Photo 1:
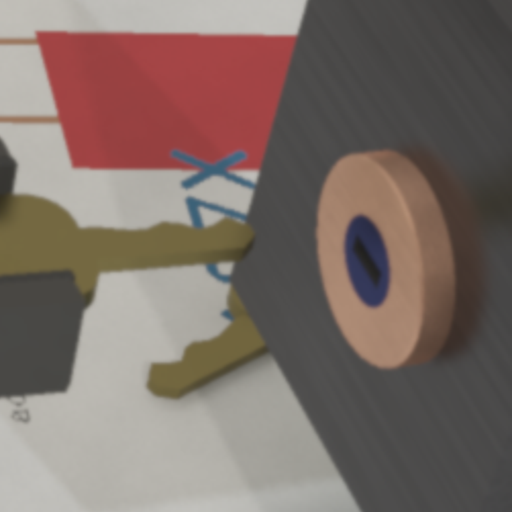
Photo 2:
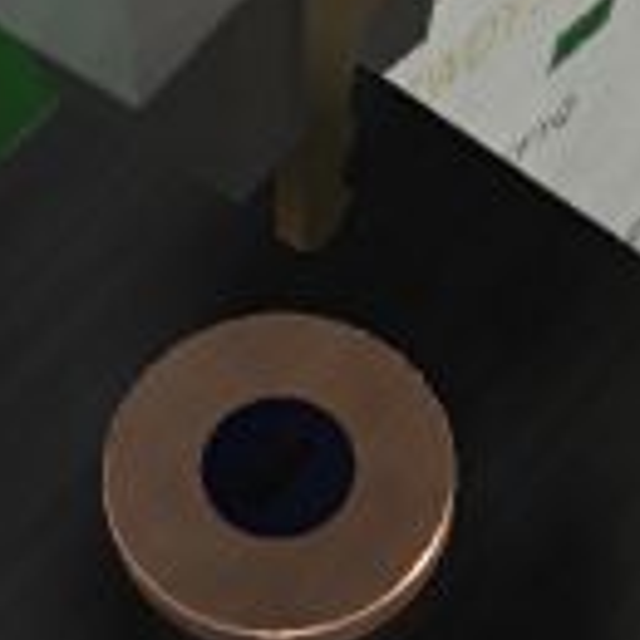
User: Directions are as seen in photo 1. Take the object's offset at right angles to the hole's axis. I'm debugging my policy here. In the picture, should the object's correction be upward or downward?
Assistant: Downward

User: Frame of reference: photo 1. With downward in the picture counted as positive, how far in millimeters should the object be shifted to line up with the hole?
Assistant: +5.9 mm

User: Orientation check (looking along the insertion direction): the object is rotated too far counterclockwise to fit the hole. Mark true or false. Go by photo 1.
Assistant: True

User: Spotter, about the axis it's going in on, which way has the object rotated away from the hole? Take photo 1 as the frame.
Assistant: Counterclockwise

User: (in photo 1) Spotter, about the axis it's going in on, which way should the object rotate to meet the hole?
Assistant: Clockwise

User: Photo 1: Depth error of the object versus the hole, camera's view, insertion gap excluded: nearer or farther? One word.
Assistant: farther

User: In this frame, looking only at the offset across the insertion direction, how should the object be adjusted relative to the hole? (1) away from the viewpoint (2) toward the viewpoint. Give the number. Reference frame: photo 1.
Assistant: 2

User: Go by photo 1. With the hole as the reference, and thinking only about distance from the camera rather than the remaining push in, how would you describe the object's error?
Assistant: Further from the camera than the target

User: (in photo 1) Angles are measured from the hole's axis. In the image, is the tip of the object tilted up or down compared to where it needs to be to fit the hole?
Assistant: down

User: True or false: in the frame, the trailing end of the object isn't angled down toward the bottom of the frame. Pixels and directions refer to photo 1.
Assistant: True

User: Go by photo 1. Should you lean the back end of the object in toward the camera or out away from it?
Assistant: toward

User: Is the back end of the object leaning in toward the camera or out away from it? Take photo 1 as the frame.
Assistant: away

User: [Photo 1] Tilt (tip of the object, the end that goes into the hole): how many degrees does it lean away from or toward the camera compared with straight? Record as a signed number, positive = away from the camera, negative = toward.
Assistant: -1.9°
